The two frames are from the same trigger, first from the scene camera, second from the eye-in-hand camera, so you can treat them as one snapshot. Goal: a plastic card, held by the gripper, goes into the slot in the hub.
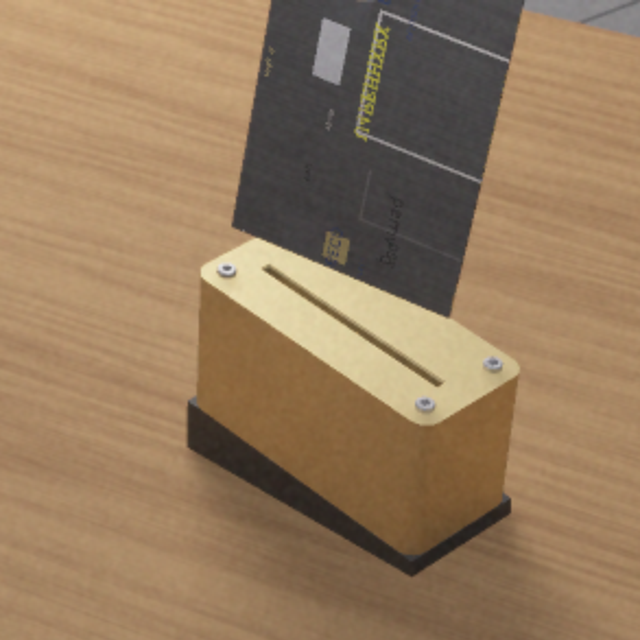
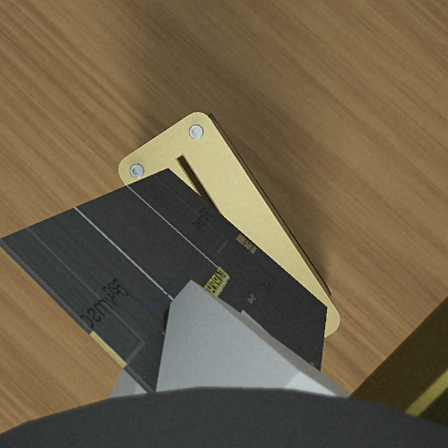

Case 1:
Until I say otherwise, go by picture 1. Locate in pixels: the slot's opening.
(351, 324)
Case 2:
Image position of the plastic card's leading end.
(339, 272)
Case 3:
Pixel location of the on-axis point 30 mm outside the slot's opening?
(359, 213)
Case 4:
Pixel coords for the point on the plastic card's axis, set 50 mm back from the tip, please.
(382, 62)
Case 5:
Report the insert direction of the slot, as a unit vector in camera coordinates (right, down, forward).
[-0.07, 0.73, 0.68]
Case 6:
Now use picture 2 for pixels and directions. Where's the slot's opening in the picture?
(230, 236)
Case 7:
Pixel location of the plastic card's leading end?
(243, 235)
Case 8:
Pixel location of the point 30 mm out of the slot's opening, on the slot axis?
(225, 252)
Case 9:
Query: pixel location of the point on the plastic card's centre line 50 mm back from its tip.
(200, 295)
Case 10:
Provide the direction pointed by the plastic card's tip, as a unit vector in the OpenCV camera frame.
[0.32, -0.02, 0.95]
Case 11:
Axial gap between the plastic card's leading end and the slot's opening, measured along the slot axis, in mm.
16.4 mm
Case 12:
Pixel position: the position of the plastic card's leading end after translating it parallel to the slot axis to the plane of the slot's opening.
(245, 228)
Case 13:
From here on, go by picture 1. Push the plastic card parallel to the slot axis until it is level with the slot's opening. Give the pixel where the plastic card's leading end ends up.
(334, 332)
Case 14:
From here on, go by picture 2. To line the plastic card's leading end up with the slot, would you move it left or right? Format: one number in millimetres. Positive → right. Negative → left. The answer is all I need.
-4.2
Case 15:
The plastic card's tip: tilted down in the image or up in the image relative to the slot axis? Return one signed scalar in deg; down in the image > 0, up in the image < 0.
-5
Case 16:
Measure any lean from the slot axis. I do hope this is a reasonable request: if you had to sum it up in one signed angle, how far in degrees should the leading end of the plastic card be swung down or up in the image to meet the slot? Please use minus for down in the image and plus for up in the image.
-5°
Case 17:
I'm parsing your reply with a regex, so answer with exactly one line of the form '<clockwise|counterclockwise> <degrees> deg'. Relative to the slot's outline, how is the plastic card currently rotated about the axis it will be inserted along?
counterclockwise 17 deg
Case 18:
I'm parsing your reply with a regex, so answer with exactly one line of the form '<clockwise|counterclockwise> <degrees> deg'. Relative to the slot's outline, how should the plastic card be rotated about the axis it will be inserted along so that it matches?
clockwise 17 deg
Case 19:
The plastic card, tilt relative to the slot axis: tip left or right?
right
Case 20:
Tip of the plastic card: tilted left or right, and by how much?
Right by 8°
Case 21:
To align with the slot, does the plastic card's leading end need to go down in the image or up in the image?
down
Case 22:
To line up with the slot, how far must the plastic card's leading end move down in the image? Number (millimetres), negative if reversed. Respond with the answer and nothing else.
+2.3
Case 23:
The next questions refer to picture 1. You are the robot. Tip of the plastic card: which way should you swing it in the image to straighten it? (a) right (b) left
a
